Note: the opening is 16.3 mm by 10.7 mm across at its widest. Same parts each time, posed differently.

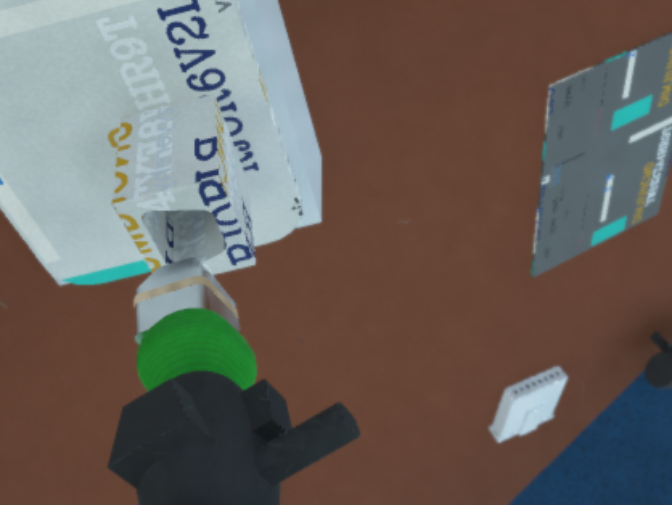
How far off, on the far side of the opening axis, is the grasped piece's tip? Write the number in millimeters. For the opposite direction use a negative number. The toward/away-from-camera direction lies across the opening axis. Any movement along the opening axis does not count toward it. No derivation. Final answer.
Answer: -0.2
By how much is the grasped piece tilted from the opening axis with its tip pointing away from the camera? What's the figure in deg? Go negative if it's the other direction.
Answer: 10
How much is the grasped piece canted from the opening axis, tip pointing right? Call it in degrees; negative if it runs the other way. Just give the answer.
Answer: -4
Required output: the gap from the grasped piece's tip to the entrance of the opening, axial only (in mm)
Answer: 7.3 mm

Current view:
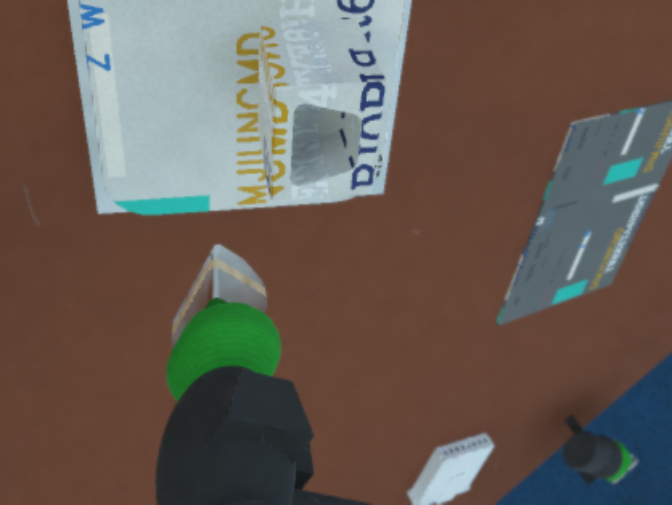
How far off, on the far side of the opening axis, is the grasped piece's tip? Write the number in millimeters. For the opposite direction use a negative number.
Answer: 11.9
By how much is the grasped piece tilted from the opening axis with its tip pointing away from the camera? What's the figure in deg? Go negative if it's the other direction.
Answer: 4
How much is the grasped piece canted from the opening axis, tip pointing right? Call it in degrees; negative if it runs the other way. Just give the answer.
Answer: 2
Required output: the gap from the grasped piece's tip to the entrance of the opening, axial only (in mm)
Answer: 9.6 mm

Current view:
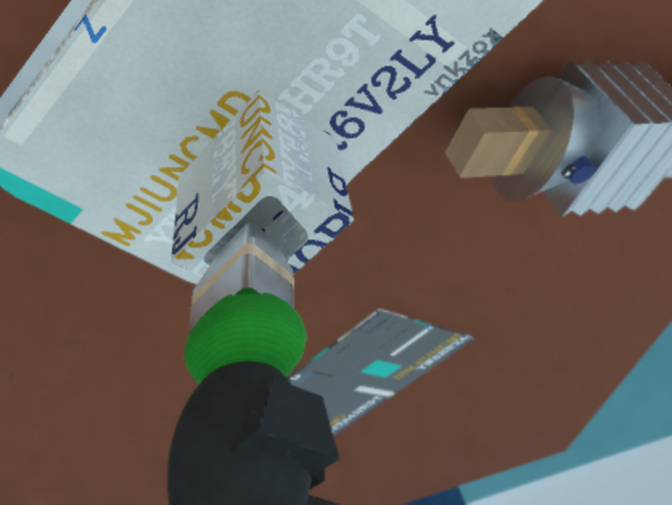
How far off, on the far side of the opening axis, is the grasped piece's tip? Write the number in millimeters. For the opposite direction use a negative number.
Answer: -0.3
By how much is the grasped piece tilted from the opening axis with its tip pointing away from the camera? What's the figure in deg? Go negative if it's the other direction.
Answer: -6
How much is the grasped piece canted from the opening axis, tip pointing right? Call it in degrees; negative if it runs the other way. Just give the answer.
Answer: 4
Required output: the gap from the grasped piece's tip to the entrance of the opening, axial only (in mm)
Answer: 0.7 mm

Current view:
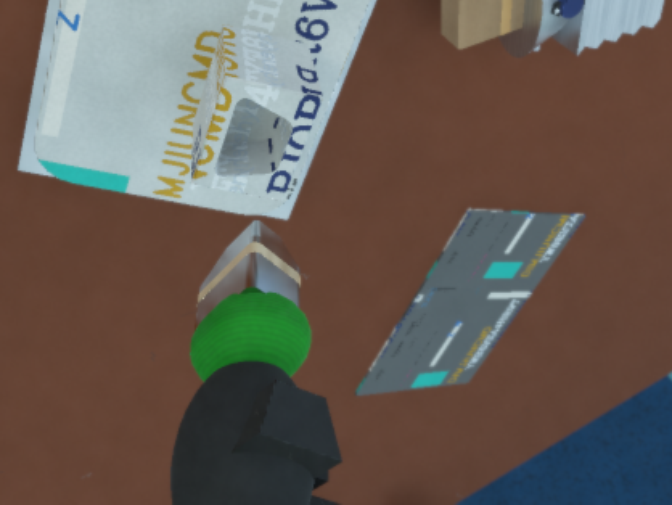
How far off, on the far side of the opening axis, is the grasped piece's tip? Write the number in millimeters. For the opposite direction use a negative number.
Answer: 3.7
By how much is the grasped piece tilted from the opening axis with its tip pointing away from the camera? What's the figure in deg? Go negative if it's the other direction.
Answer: -8
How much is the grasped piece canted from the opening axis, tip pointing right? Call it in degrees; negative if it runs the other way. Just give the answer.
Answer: 7
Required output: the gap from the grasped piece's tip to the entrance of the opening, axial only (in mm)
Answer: 19.1 mm

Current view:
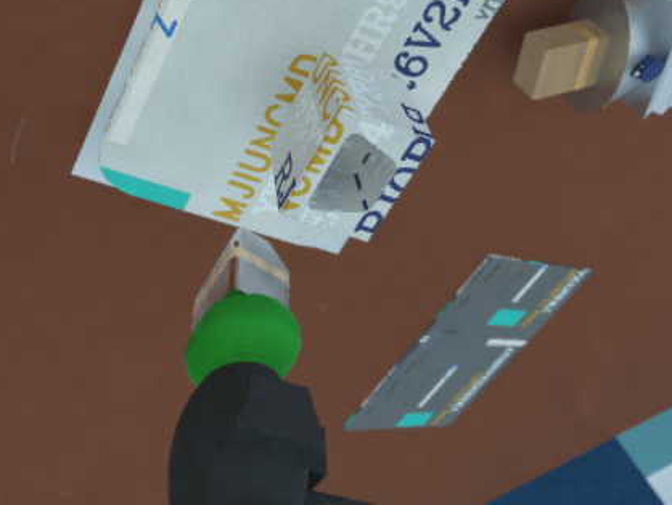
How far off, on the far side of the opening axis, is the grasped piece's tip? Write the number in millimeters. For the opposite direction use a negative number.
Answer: 0.4
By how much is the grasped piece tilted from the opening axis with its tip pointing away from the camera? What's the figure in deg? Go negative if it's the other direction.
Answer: -5
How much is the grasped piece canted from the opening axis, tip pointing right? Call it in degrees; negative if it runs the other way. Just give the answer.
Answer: 5
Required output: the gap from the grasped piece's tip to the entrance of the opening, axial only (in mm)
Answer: 10.5 mm

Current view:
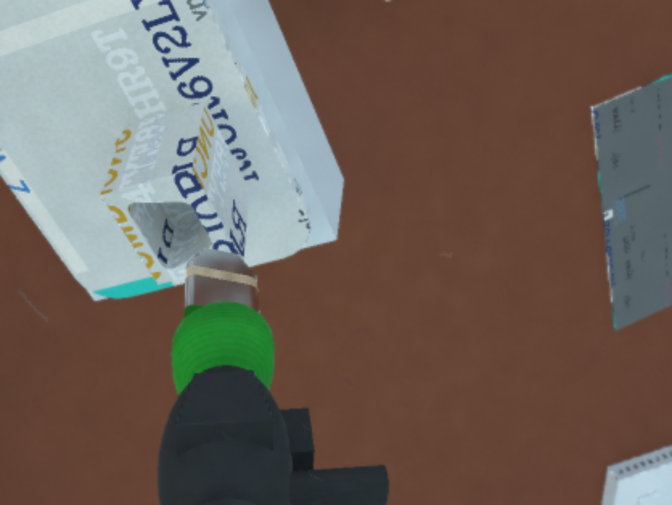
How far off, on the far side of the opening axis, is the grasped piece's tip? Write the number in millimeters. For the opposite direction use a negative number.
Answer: -6.5
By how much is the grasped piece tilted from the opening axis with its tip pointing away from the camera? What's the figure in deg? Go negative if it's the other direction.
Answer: 3
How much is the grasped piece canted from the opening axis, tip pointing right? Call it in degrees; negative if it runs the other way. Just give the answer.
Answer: -5
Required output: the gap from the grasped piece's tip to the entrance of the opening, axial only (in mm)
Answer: 12.4 mm

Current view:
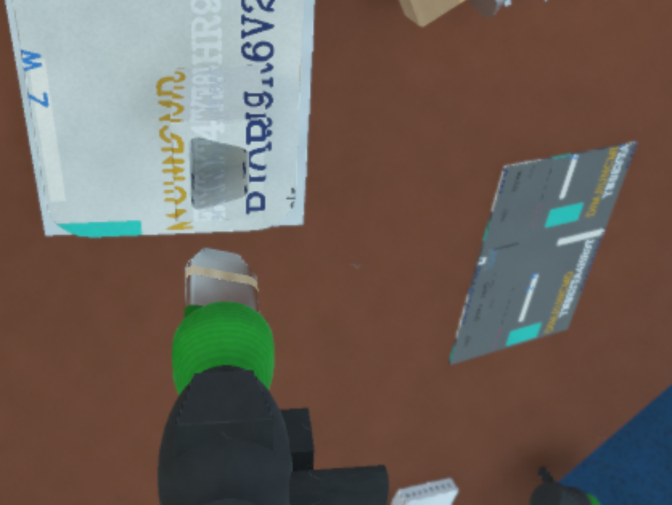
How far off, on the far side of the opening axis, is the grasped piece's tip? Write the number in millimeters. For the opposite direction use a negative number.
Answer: 0.0
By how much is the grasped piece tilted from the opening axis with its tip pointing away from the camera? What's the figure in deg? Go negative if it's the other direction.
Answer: 0
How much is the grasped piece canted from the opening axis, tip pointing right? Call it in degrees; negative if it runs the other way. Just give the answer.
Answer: 0
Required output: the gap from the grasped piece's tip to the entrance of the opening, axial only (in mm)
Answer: 22.5 mm

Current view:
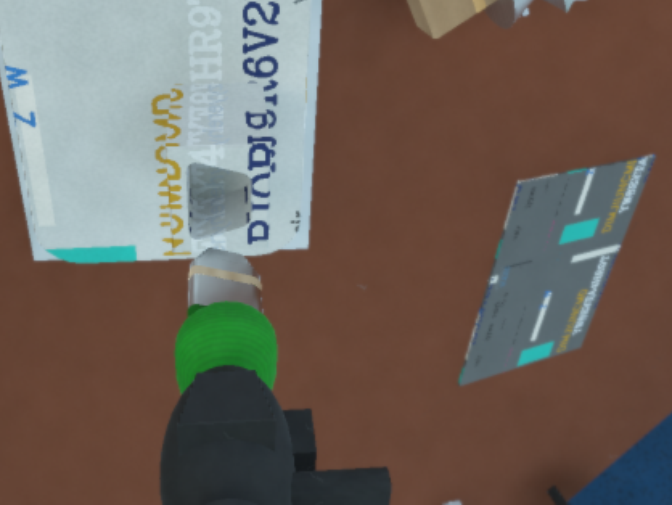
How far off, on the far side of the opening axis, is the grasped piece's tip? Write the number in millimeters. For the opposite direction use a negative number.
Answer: 1.8
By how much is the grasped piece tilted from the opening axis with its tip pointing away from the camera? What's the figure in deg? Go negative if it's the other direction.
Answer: 0
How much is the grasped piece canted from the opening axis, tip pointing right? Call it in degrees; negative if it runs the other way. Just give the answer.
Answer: 1
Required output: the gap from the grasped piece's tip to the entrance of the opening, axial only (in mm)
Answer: 13.1 mm
